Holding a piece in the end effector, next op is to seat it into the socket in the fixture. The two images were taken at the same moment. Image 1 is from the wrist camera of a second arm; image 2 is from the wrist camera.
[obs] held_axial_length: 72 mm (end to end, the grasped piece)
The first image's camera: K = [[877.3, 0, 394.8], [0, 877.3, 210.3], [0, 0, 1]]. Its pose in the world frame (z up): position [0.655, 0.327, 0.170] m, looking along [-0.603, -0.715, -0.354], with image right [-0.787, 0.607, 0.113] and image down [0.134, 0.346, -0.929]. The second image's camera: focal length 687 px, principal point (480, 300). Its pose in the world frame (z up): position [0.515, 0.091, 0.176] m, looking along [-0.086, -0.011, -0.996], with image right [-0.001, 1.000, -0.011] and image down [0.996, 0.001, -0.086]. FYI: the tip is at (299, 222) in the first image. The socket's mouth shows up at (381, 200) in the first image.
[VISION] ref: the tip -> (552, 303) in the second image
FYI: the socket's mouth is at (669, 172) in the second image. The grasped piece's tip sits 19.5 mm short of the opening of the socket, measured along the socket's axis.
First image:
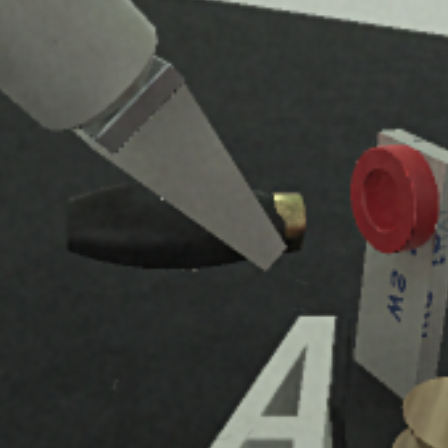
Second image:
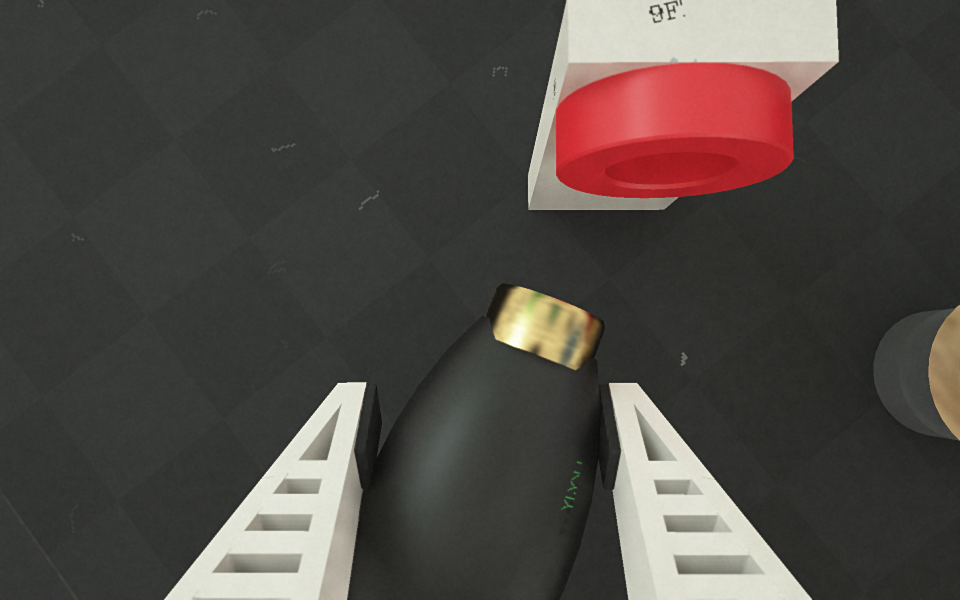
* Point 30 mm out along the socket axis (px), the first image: (302, 213)
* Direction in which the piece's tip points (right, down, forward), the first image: [0.95, 0.00, 0.30]
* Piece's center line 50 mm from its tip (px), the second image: (444, 588)
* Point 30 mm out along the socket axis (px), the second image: (673, 367)
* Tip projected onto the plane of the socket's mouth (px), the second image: (551, 190)
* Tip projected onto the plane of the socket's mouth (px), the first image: (347, 214)

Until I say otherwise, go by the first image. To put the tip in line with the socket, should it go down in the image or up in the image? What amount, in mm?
Up, 2.8 mm

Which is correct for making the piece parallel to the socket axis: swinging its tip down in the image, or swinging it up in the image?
Up

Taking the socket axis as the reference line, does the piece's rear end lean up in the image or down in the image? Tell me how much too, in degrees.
Up, 9°

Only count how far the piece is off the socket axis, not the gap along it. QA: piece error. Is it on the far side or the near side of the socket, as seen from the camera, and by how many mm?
Far side, 20.4 mm

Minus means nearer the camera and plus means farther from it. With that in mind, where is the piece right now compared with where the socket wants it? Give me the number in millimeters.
+20.4 mm

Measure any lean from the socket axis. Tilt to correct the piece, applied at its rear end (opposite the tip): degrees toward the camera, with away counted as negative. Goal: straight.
19°

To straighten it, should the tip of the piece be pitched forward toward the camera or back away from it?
The tip should be pitched back away from the camera.
